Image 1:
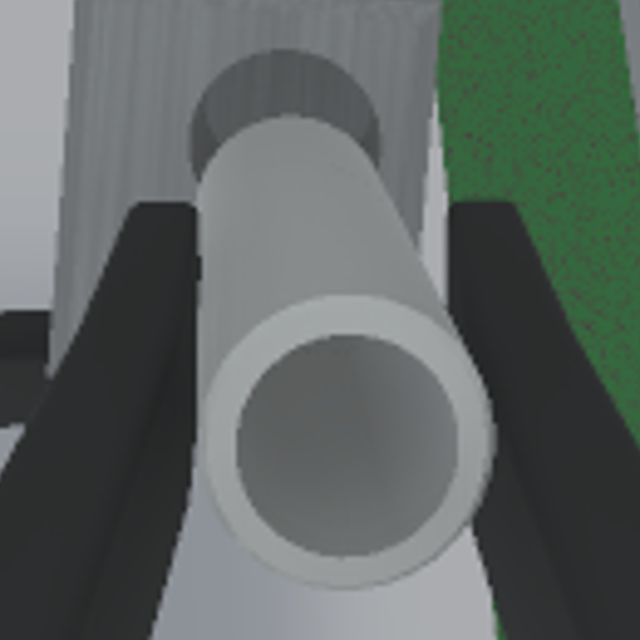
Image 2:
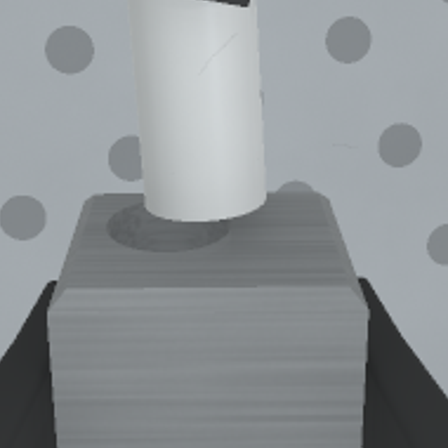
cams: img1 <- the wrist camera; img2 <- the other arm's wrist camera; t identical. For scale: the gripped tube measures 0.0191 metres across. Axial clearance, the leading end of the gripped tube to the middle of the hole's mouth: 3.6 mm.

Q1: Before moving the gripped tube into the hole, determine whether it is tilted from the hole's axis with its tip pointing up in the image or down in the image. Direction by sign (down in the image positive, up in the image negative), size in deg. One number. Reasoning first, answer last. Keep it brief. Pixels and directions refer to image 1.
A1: Tip at (290, 211)
50 mm back along its center line: (329, 370)
If it were straight, that would be at (279, 404)
The difference has a component of 33.5 px up in the image
At about 13.51 px/mm, that's 33.5 / 13.51 = 2.5 mm
Its back end leans asin(2.5 / 50) = 3° that way, so its tip points down in the image
=> 3
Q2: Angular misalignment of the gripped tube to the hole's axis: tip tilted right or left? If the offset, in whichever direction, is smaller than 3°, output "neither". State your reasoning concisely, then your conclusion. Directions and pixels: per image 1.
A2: Tip at (290, 211)
50 mm back along its center line: (329, 370)
If it were straight, that would be at (279, 404)
The difference has a component of 49.2 px right
At about 13.8 px/mm, that's 49.2 / 13.8 = 3.6 mm
Its back end leans asin(3.6 / 50) = 4° that way, so its tip points left
=> Left
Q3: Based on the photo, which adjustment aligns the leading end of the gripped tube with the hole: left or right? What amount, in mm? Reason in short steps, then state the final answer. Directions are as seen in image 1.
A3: Tip at (290, 211), hole at (284, 144)
Gap along the axis ≈ 3.6 mm
Pushed straight in, it lands at (290, 201)
Its miss has a component of 6.0 px right
Scale that way ≈ 9.75 px/mm
Offset = 6.0 / 9.75 = 0.6 mm
=> Left, 0.6 mm
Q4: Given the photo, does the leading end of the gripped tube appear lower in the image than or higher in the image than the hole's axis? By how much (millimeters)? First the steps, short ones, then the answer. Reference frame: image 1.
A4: Tip at (290, 211), hole at (284, 144)
Gap along the axis ≈ 3.6 mm
Pushed straight in, it lands at (290, 201)
Its miss has a component of 56.8 px down in the image
Scale that way ≈ 9.62 px/mm
Offset = 56.8 / 9.62 = 5.9 mm
=> Lower, 5.9 mm
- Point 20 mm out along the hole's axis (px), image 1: (280, 197)
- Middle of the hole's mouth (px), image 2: (168, 224)
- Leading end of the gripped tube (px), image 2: (205, 199)
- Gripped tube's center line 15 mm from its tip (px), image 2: (199, 107)
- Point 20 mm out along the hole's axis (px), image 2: (165, 102)
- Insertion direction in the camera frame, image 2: [0.01, 0.95, 0.31]
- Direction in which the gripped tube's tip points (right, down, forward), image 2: [0.07, 0.97, 0.25]
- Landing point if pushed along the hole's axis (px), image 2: (205, 220)
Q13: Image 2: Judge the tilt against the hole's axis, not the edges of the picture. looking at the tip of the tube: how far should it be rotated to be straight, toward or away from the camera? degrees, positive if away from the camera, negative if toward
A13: +4°
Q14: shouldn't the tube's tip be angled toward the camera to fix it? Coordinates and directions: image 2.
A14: no
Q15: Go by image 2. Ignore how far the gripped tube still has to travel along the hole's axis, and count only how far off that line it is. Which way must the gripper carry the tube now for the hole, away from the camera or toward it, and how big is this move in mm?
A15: Toward the camera, 0.9 mm.
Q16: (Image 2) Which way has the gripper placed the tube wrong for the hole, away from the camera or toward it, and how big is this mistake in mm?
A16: Away from the camera, 0.9 mm.
